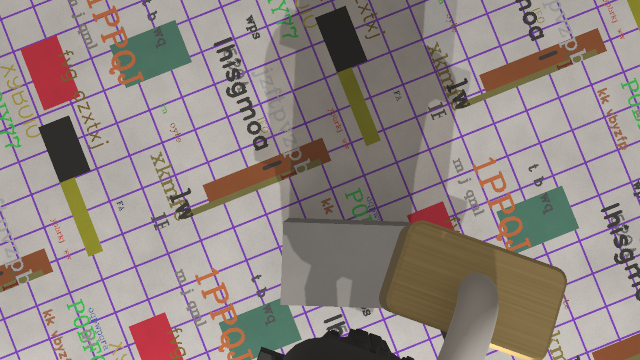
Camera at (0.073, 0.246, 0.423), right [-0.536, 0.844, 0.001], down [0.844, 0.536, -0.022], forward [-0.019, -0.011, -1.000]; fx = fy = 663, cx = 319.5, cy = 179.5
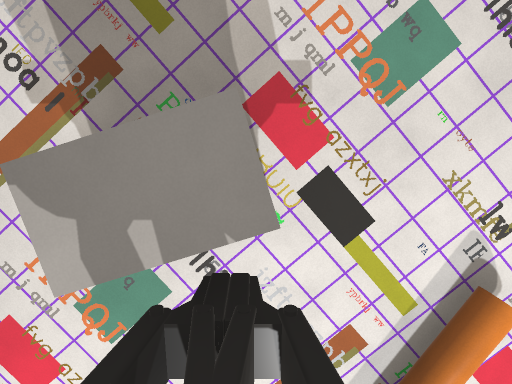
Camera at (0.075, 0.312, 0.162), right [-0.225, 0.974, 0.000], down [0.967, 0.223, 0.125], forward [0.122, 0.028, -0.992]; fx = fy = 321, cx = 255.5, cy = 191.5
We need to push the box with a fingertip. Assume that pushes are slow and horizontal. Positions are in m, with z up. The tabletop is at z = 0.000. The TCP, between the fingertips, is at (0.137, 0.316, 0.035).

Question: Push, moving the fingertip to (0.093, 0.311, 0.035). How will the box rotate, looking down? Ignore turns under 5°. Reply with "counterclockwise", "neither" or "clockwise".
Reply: counterclockwise
